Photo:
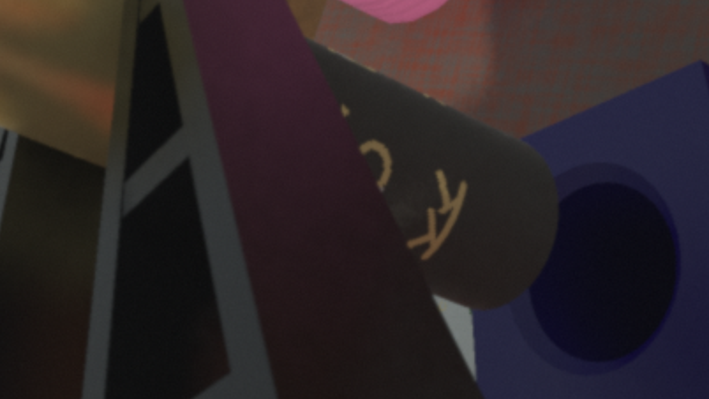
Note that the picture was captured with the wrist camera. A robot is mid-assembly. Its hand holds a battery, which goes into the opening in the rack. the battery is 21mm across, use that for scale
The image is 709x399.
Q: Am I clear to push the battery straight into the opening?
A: Yes. It's lined up and straight, so push it straight in.
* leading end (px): x=491, y=222
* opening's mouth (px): x=586, y=263
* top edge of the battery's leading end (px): x=520, y=141
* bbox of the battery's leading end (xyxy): [430, 139, 560, 311]
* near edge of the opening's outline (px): x=659, y=295
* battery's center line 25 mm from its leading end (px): x=330, y=152
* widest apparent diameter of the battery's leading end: 175 px
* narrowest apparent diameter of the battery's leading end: 125 px
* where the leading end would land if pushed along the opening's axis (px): x=585, y=263
